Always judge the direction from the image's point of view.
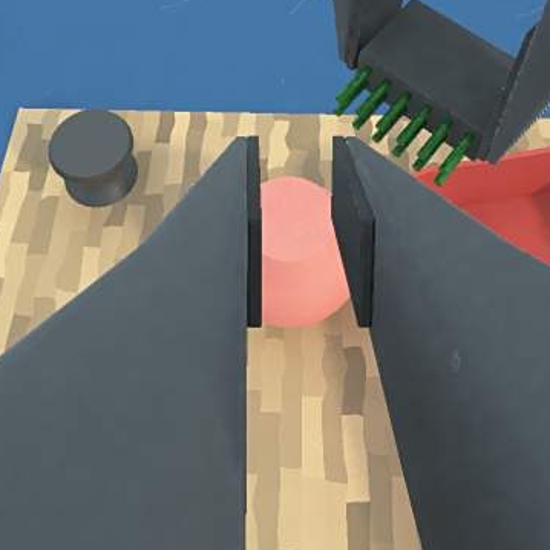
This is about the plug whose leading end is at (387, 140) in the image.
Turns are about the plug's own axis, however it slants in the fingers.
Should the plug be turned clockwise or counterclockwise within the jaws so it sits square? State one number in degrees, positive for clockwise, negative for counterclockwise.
-4
